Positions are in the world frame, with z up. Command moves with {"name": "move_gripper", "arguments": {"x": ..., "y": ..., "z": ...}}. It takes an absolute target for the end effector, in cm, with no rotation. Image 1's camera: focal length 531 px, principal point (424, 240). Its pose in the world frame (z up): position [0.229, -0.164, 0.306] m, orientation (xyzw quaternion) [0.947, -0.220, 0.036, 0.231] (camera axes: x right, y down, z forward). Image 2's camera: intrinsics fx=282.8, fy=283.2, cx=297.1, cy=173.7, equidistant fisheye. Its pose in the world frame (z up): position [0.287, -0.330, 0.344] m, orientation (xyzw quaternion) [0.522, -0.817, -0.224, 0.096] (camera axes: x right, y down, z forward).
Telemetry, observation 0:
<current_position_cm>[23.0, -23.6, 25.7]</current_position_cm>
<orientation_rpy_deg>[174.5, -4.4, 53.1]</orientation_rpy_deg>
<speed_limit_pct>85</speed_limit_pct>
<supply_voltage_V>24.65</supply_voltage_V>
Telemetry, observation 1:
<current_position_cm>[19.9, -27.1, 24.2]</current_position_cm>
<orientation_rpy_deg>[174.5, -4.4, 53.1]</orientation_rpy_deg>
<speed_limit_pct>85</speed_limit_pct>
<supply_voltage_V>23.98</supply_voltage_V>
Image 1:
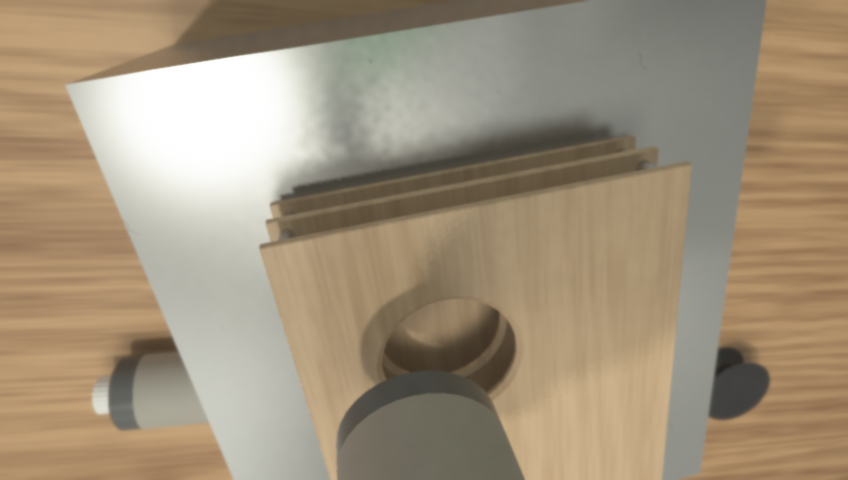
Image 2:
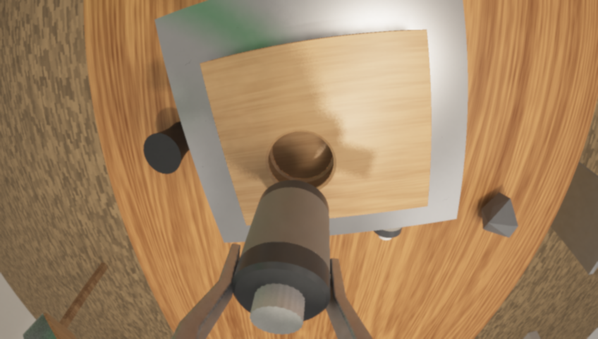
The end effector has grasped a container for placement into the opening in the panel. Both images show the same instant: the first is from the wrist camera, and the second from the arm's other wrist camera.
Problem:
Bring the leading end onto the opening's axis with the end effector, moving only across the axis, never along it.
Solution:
{"name": "move_gripper", "arguments": {"x": 21.3, "y": -28.0, "z": 24.2}}

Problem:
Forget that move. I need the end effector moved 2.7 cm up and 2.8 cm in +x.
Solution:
{"name": "move_gripper", "arguments": {"x": 22.7, "y": -27.1, "z": 26.9}}
